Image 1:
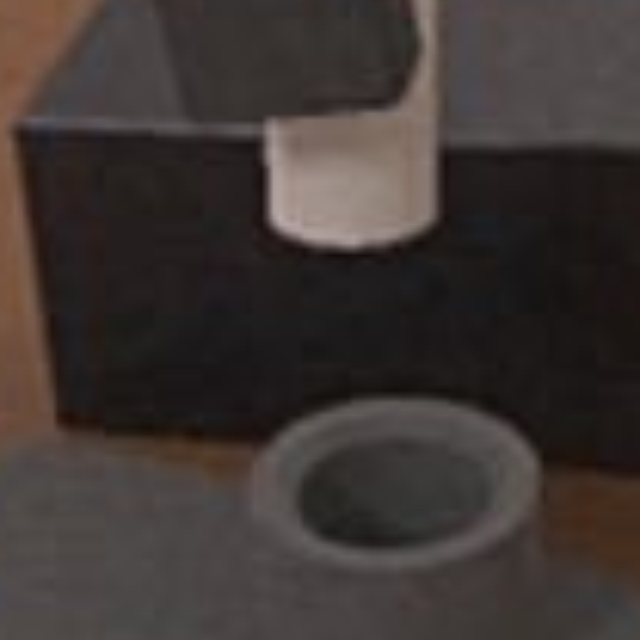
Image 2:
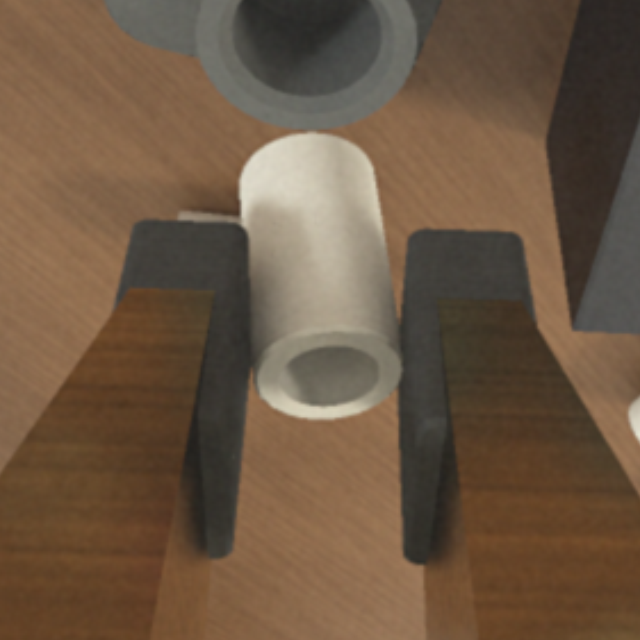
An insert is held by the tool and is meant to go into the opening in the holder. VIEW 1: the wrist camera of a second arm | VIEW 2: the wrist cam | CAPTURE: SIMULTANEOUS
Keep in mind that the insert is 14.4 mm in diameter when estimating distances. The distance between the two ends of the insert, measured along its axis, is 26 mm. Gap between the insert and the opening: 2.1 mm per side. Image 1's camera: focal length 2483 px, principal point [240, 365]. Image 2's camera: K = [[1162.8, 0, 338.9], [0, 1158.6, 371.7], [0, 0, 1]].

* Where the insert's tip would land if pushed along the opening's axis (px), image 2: [315, 28]
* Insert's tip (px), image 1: [352, 211]
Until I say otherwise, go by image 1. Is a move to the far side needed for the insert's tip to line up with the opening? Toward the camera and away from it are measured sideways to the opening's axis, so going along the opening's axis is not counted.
No
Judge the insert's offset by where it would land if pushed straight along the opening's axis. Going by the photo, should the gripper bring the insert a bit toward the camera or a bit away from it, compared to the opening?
A bit toward the camera, 2 mm.
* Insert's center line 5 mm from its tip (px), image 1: [351, 158]
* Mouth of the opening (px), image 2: [306, 43]
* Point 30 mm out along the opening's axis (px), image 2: [296, 212]
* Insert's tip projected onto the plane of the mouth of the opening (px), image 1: [371, 471]
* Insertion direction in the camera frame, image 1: [0.08, 0.84, 0.54]
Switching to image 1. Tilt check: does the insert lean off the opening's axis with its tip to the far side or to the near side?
Near side
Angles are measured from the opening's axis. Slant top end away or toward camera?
toward
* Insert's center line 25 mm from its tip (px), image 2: [328, 369]
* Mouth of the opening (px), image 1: [392, 479]
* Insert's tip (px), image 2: [307, 184]
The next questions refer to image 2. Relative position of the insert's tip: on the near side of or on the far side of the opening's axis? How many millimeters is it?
Near side, 2 mm
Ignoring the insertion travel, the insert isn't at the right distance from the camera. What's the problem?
It's too close to the camera.
